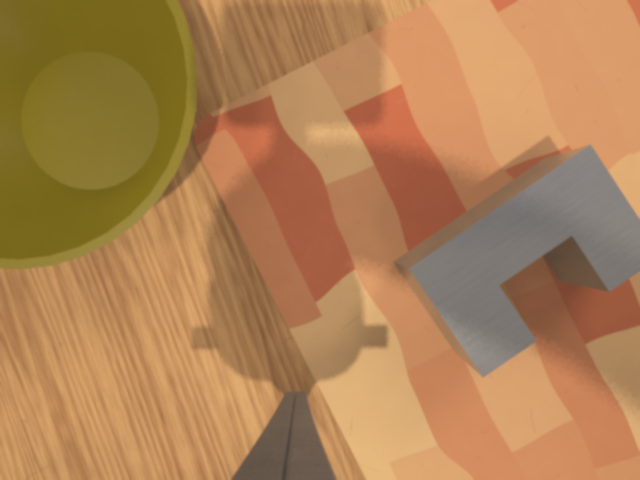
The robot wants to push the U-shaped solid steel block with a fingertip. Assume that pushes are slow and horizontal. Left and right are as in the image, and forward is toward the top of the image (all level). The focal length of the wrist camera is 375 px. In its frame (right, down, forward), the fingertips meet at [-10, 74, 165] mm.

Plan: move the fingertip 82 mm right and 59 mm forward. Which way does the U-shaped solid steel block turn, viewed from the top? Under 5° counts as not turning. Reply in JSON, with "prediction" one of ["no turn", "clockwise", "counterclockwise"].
{"prediction": "no turn"}

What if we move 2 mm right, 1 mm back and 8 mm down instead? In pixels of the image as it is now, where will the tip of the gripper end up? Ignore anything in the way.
[301, 403]

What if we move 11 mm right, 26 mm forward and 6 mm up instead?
[320, 354]

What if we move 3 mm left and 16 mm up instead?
[285, 428]

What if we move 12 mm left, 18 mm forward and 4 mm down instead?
[269, 365]

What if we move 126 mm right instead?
[581, 407]

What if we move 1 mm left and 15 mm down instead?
[295, 393]
